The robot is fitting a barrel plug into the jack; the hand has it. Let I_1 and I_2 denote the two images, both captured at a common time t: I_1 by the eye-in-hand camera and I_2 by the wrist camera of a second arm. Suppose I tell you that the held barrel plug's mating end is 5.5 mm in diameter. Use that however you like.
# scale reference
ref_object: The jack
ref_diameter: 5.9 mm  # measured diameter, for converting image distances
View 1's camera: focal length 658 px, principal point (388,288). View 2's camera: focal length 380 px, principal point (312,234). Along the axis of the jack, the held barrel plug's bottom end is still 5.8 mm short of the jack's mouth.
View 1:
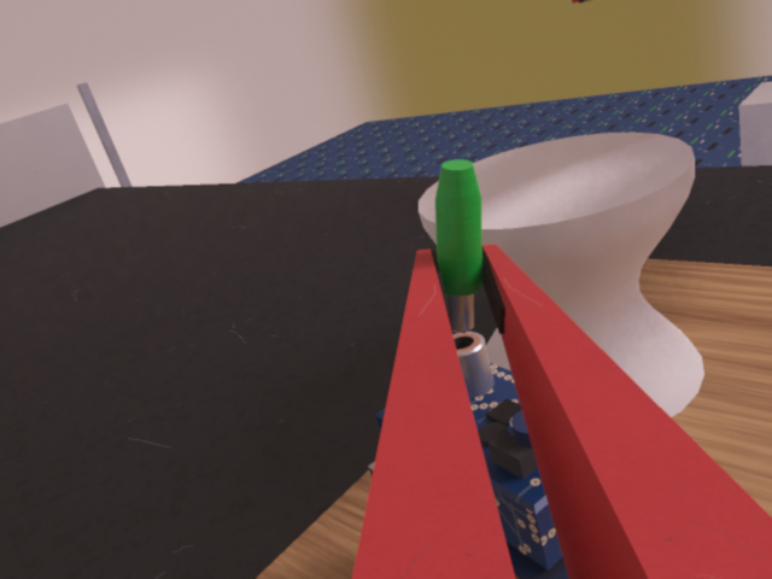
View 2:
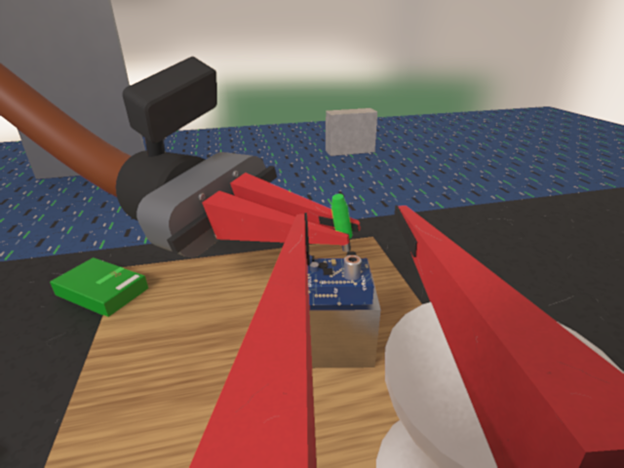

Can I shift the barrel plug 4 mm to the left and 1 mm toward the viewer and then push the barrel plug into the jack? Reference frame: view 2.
No. That move goes the wrong way. Tilt the barrel plug's top 9° to the right and 7° away from the viewer, pivoting on its tip. Move the barrel plug 4 mm to the right and 1 mm toward the viewer. Then slide it straight in.
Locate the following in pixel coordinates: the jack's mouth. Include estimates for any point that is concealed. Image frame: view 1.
(461,342)
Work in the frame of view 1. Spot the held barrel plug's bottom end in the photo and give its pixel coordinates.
(461,328)
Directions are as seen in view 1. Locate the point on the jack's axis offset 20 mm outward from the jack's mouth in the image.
(442,265)
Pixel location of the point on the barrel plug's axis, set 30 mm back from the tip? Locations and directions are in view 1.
(458,202)
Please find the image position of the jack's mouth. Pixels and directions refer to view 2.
(352,259)
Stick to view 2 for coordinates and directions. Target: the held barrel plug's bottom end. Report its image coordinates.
(346,250)
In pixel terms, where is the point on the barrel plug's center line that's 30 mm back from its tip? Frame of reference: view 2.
(339,208)
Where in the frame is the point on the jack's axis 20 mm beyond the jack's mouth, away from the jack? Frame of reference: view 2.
(354,231)
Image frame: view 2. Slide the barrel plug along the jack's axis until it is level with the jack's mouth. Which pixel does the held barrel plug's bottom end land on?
(346,258)
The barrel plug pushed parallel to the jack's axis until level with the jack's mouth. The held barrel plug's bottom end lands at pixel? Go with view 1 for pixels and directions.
(466,350)
